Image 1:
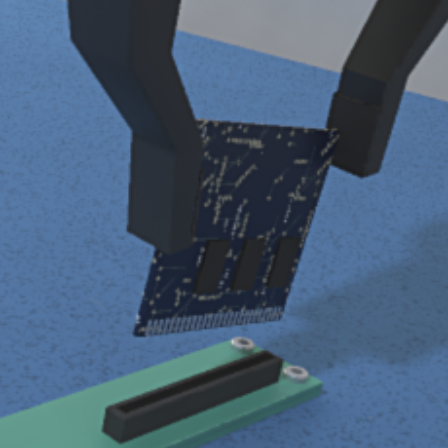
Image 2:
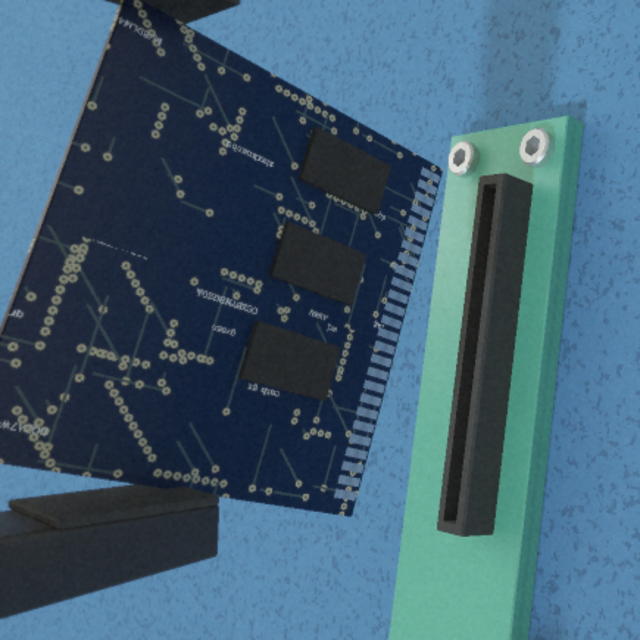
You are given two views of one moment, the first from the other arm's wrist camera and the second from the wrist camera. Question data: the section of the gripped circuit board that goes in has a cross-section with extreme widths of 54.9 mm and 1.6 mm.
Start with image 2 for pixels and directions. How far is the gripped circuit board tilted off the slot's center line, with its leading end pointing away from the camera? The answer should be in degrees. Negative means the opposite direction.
-3
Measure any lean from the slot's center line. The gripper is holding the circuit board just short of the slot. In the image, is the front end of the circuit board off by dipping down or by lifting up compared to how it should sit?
down
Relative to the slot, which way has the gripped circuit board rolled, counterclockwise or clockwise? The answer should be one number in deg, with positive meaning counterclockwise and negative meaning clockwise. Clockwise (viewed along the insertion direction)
-1
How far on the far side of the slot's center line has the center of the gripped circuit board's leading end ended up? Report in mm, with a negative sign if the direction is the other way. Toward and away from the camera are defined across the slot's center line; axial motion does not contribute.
+0.7
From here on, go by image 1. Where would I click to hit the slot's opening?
(200, 381)
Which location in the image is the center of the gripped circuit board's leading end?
(211, 327)
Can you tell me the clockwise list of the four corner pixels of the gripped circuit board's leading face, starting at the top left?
(134, 334), (273, 318), (278, 320), (139, 337)
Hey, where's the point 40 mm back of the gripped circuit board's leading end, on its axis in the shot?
(258, 166)
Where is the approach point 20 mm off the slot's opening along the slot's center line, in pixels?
(216, 309)
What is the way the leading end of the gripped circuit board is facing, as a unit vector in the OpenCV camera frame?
[-0.19, 0.91, 0.38]
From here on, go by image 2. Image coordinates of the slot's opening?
(470, 349)
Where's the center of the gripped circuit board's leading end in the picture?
(397, 335)
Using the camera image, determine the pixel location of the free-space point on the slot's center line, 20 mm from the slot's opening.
(371, 332)
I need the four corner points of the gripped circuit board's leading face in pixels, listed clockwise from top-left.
(436, 174), (442, 173), (354, 512), (348, 510)
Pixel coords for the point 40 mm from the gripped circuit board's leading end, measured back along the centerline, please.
(131, 241)
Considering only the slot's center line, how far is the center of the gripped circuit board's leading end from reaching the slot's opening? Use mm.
14.8 mm
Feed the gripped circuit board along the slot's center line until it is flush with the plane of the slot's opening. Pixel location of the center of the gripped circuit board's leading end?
(467, 347)
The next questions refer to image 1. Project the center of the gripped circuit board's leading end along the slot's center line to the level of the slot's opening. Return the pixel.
(199, 379)
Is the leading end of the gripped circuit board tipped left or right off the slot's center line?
left
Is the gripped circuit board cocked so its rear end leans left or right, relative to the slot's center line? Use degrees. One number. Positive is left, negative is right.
-3
